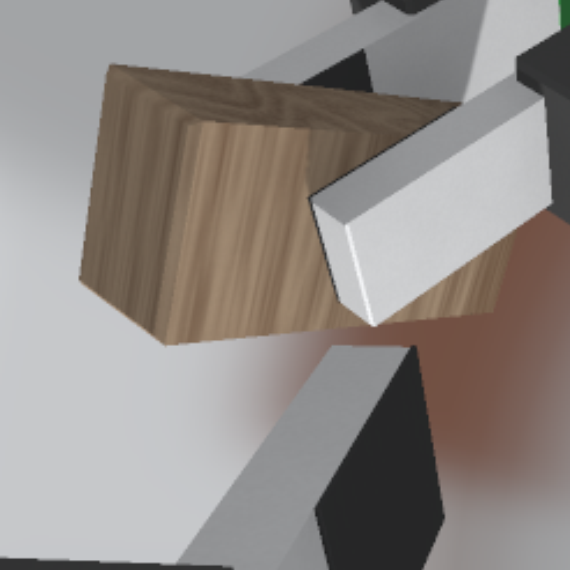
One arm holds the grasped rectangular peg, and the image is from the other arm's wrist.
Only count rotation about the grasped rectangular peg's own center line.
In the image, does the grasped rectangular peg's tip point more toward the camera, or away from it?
Toward

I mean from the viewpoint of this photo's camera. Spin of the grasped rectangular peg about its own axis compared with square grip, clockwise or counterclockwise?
Counterclockwise
